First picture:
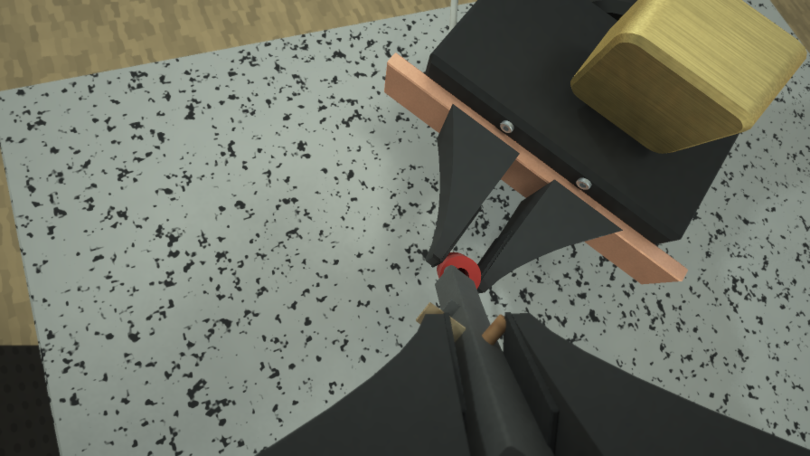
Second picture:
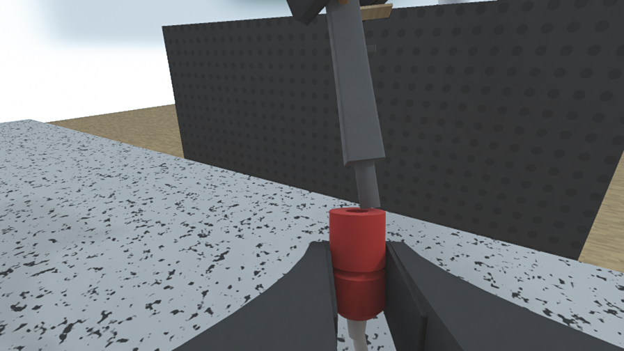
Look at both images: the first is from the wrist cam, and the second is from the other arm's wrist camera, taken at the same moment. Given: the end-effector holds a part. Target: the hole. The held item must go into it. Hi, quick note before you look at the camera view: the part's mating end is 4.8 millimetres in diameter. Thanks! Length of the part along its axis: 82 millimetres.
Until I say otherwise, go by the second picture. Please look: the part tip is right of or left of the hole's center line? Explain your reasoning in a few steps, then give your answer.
Tip at (370, 208), hole at (357, 210)
Gap along the axis ≈ 0.6 mm
Pushed straight in, it lands at (370, 210)
Its miss has a component of 13.2 px right
Scale that way ≈ 4.25 px/mm
Offset = 13.2 / 4.25 = 3.1 mm
=> Right
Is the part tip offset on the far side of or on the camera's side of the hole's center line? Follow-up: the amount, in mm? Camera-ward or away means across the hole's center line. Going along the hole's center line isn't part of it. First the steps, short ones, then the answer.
Tip at (370, 208), hole at (357, 210)
Gap along the axis ≈ 0.6 mm
Pushed straight in, it lands at (370, 210)
Its miss has a component of 0.8 px away from the camera
Scale that way ≈ 0.59 px/mm
Offset = 0.8 / 0.59 = 1.4 mm
=> Far side, 1.4 mm
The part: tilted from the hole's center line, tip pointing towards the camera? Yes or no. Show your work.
If it were straight, the part would be seen about 82° from end-on
It's seen about 89° from end-on
Its tail end leans 89 - 82 = 7° away from the camera, so its tip points towards the camera
=> Yes
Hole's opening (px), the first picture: (460, 276)
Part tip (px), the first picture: (451, 272)
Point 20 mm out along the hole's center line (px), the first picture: (468, 285)
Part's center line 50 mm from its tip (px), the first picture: (474, 348)
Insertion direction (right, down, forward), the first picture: [0.03, 0.01, 1.00]
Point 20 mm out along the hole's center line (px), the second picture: (357, 126)
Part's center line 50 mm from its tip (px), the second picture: (343, 16)
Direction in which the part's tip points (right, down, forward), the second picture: [0.12, 0.99, -0.12]
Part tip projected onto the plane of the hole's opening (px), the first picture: (450, 272)
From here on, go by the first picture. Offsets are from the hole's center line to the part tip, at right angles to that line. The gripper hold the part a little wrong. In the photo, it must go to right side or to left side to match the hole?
Right side
